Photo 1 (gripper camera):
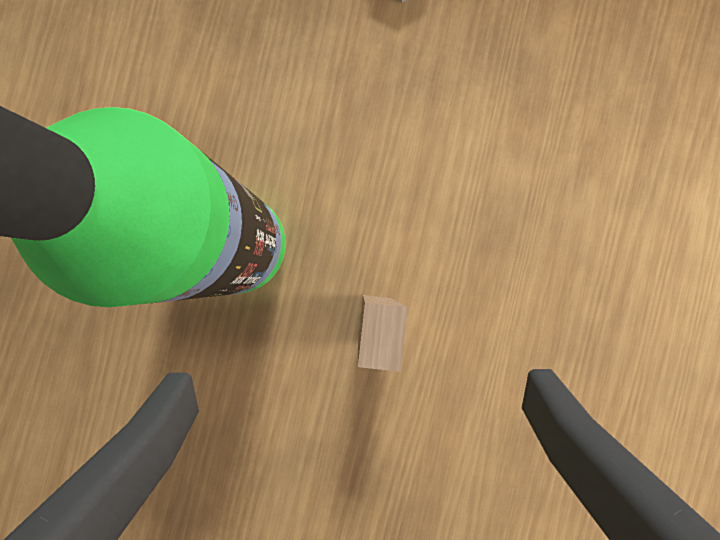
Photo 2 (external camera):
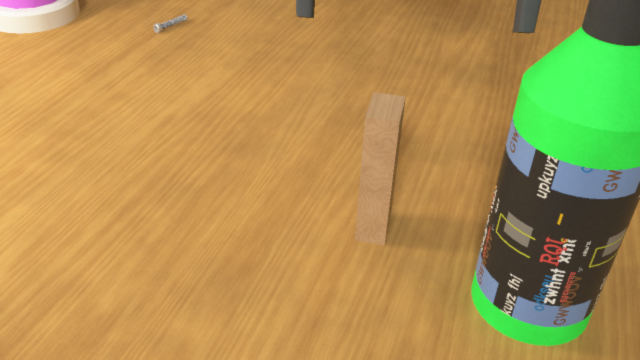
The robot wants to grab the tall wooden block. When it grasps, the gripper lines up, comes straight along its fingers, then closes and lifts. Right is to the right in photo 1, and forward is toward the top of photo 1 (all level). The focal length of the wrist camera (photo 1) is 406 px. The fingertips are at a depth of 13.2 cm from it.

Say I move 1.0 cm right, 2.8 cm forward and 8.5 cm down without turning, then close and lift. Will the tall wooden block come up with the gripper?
Yes.
